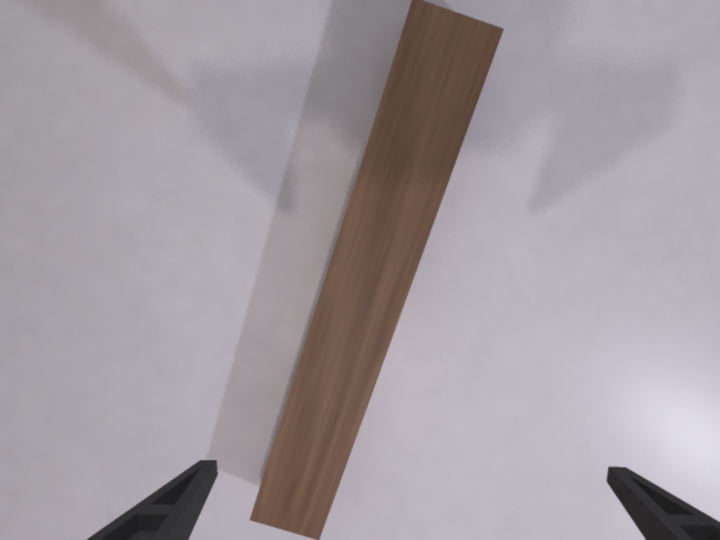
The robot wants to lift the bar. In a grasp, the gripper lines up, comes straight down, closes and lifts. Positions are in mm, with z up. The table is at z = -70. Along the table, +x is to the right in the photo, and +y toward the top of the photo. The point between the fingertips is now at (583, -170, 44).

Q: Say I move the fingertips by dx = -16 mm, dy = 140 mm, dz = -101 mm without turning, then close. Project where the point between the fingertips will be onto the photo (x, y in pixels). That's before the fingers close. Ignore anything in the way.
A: (358, 11)

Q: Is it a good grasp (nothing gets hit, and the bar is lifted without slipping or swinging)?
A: No.
